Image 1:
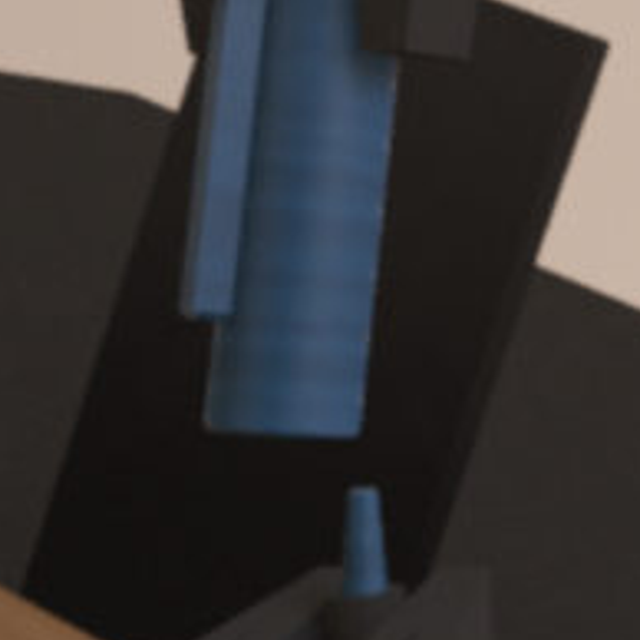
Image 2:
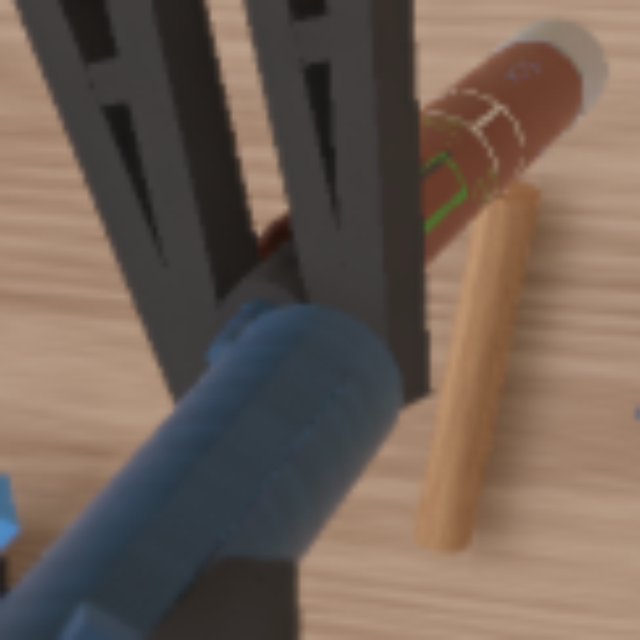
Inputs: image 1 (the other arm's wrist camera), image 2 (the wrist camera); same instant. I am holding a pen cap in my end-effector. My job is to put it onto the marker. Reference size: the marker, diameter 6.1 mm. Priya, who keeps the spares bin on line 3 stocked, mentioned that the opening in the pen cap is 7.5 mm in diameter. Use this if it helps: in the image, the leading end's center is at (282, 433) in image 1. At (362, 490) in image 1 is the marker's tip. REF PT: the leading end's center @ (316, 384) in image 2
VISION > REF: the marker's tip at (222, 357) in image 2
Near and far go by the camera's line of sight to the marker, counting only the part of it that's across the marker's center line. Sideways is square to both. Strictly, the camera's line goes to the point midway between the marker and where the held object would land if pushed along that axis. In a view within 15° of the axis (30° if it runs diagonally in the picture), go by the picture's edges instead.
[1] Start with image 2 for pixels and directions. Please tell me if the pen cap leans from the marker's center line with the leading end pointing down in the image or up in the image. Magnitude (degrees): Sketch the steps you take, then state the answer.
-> Leading end at (316, 384)
20 mm back along its center line: (185, 549)
If it were straight, that would be at (197, 502)
The difference has a component of 48.5 px down in the image
At about 18.59 px/mm, that's 48.5 / 18.59 = 2.6 mm
Its tail end leans asin(2.6 / 20) = 7° that way, so its leading end points up in the image
Answer: Up, 7°

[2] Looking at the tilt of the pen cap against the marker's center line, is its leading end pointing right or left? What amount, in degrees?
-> Right, 2°

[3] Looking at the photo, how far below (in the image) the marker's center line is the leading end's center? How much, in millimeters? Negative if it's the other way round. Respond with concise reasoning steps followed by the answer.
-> Leading end at (316, 384), marker at (222, 357)
Gap along the axis ≈ 3.9 mm
Pushed straight on, it lands at (336, 364)
Its miss has a component of 7.1 px down in the image
Scale that way ≈ 16.12 px/mm
Offset = 7.1 / 16.12 = 0.4 mm
Answer: 0.4
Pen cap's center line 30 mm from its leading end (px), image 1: (326, 27)
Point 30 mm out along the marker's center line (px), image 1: (357, 70)
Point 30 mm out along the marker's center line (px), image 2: (14, 536)
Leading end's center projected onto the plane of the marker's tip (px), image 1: (283, 486)

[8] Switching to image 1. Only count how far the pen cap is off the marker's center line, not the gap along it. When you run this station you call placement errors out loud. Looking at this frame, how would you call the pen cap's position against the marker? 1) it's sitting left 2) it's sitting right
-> 1

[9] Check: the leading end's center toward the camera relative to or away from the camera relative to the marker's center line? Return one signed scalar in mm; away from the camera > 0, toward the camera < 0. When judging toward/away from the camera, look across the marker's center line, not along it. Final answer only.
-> 4.3

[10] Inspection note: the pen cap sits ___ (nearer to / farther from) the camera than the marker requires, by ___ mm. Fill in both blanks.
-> Farther from, 4.3 mm

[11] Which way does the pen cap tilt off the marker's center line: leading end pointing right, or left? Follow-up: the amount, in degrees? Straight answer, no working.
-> Left, 6°

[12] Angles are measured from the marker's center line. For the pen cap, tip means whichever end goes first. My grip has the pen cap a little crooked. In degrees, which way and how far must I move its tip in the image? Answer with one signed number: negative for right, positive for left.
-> -6°
